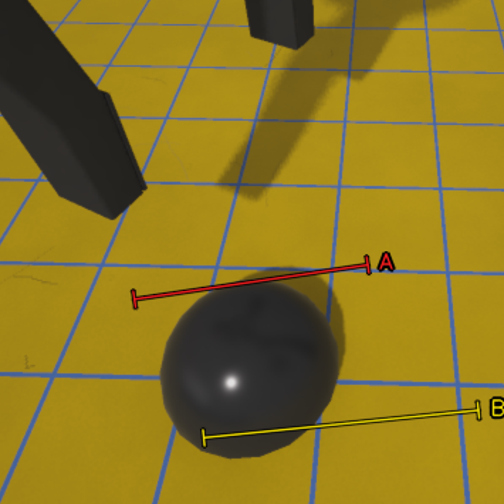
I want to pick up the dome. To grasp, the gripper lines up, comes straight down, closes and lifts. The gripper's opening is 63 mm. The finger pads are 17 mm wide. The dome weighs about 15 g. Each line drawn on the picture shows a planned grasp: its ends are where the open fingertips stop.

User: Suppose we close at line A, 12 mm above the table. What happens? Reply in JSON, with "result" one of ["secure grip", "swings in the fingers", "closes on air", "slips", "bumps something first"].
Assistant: {"result": "slips"}
